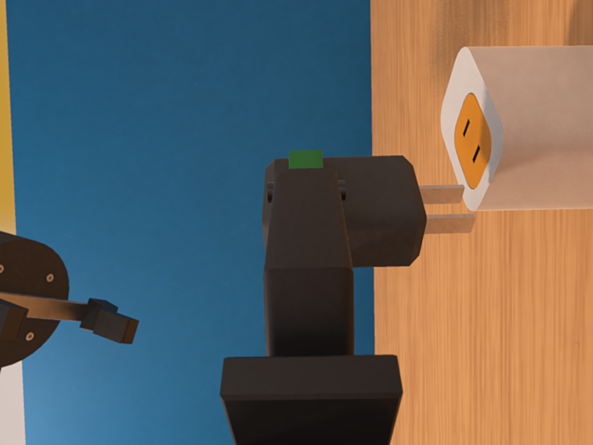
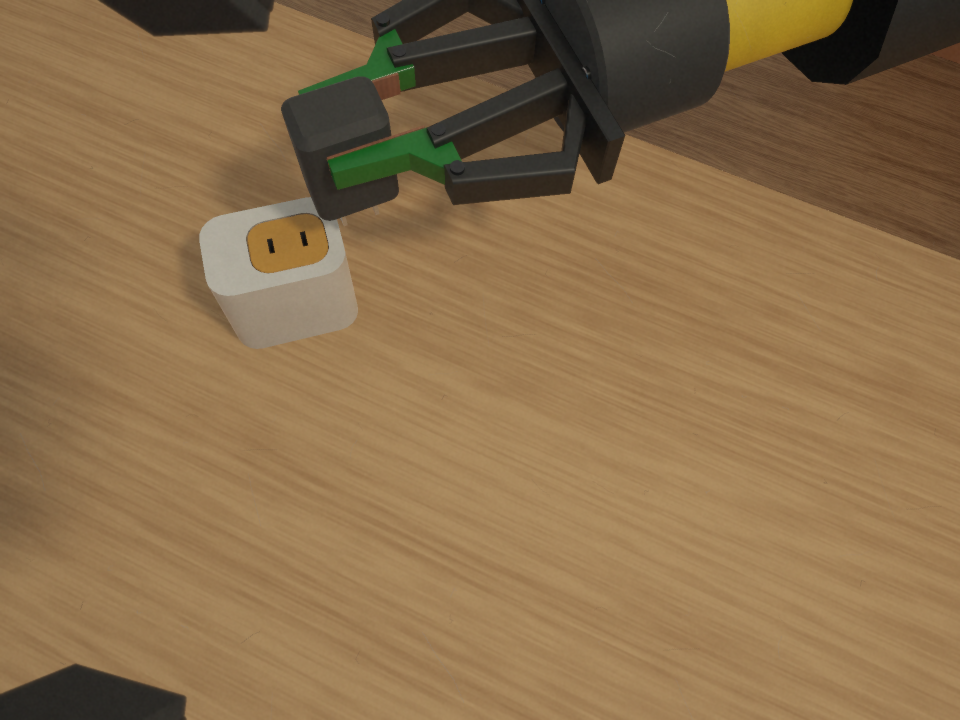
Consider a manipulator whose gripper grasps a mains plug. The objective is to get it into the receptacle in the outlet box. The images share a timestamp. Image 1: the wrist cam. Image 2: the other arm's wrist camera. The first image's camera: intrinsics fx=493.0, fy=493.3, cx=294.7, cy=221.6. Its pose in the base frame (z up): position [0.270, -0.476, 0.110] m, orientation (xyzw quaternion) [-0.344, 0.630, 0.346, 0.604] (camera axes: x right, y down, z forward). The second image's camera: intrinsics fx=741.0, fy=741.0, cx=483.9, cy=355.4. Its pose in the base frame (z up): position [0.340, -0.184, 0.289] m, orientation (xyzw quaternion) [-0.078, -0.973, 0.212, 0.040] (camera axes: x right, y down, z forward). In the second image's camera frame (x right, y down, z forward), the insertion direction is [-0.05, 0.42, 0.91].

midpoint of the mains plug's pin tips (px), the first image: [468, 208]
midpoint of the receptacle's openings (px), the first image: [471, 140]
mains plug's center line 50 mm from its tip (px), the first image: [298, 212]
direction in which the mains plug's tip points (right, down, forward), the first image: [1.00, -0.02, -0.02]
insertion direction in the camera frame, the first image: [1.00, -0.02, 0.03]
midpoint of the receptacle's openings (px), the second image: [287, 242]
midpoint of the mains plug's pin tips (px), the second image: [359, 214]
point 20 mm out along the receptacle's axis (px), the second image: [276, 211]
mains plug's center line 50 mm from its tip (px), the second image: [338, 127]
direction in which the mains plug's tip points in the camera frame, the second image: [-0.03, 0.37, 0.93]
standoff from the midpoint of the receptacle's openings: 8 mm
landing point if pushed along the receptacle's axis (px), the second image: [361, 226]
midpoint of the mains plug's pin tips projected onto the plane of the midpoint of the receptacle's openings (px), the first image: [496, 207]
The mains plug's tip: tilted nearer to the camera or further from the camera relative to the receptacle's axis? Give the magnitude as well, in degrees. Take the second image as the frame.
further, 2.5°
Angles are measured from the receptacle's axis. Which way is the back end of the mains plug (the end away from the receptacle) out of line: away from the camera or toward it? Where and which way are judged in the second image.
Toward it
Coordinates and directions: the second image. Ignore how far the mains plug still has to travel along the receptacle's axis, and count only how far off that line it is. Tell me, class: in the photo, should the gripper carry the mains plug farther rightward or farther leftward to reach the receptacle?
It should carry it farther leftward.
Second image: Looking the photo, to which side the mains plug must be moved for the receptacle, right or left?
Left
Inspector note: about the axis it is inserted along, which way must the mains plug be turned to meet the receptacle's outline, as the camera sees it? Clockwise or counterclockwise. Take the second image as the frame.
clockwise
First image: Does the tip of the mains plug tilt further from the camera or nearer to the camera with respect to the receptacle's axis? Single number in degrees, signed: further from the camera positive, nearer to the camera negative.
-3.1
